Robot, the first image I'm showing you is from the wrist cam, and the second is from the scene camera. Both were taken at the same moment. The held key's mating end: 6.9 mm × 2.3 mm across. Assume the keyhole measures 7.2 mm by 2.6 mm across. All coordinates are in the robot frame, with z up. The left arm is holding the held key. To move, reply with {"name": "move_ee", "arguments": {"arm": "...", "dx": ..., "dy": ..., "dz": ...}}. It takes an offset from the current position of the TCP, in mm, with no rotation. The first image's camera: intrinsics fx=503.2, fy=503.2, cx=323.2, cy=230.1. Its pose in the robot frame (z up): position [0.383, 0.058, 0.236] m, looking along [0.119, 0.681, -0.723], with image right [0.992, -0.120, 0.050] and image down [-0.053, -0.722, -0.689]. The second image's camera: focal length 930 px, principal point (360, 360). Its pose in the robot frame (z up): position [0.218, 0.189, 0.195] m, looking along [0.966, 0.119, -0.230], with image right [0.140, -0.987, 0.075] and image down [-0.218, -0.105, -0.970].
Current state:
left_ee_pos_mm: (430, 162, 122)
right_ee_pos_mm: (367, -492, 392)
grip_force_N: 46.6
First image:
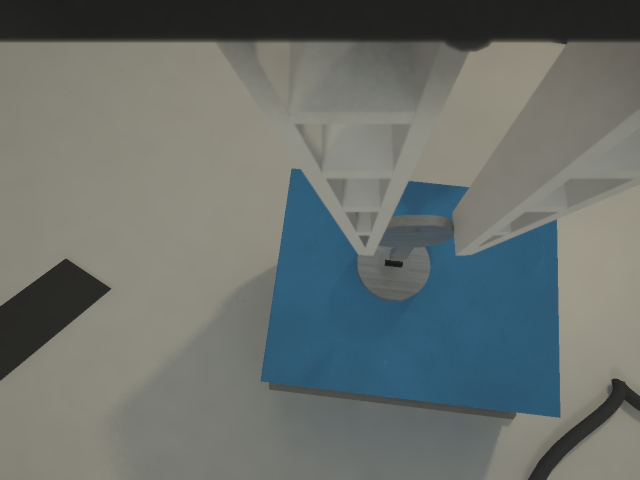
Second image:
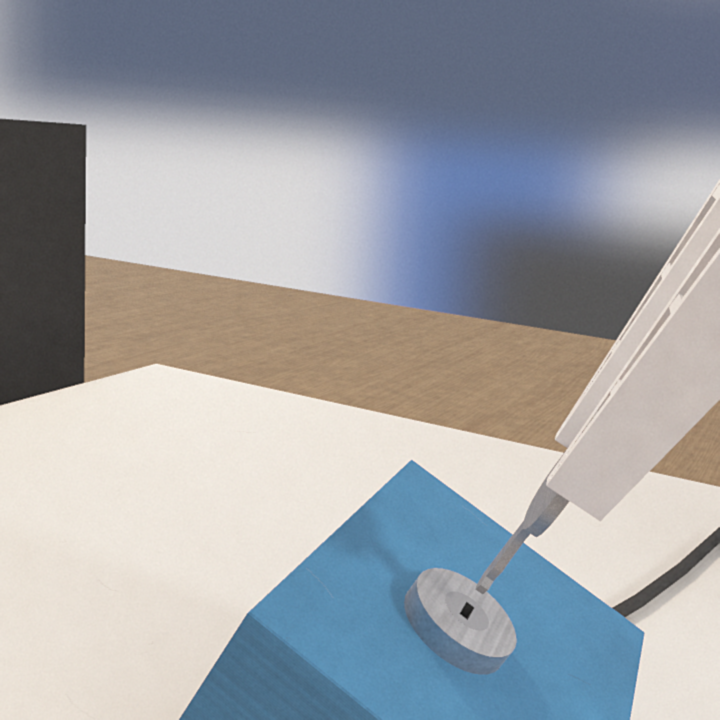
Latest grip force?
46.6 N
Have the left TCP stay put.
{"name": "move_ee", "arguments": {"arm": "left", "dx": 0, "dy": 0, "dz": 0}}
